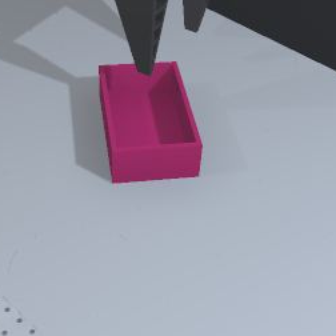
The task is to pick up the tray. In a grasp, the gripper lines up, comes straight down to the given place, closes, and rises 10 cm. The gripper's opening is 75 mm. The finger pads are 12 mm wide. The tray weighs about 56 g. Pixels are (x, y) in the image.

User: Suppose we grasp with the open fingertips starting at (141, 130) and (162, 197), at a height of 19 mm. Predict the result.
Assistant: It's held firmly, and lifts cleanly.
